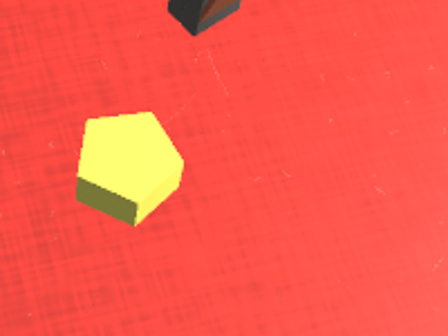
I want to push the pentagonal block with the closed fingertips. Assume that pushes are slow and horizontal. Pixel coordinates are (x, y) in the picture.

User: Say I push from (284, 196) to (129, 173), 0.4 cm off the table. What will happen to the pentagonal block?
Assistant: It slides along with almost no turn.
